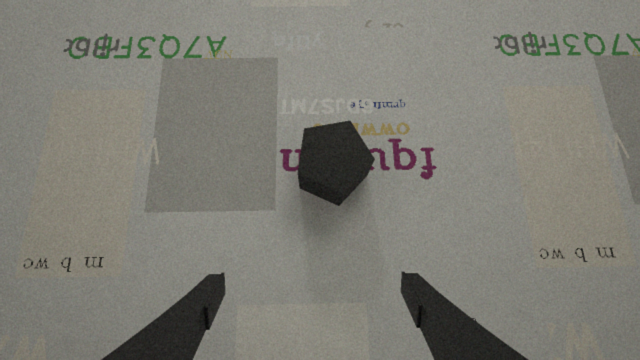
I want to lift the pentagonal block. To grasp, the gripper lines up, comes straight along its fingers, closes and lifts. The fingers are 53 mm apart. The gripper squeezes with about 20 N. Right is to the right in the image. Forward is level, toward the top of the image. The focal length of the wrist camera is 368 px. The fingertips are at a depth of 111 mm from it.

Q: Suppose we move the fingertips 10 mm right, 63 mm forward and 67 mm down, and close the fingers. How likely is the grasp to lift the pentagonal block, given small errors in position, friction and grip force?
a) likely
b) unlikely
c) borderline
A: a
